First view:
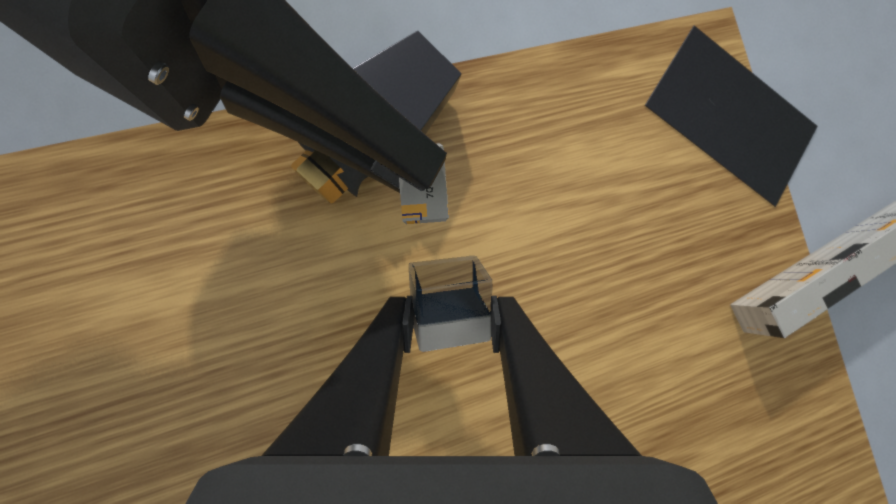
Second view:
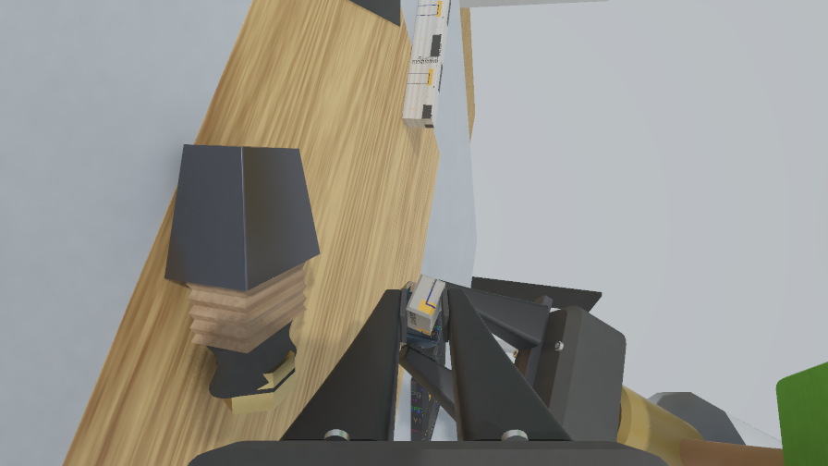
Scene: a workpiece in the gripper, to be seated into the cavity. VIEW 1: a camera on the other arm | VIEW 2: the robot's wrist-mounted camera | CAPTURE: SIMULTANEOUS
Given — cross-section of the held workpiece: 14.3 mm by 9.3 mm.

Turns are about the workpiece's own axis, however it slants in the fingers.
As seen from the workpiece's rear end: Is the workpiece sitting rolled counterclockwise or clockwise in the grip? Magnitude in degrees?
Clockwise, 23°
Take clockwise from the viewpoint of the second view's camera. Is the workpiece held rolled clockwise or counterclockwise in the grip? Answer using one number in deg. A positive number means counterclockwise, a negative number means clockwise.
-23
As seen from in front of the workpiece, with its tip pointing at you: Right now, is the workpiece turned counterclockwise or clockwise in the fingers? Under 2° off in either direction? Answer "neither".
Counterclockwise
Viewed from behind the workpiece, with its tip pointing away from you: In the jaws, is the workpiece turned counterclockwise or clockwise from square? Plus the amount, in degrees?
Clockwise, 23°
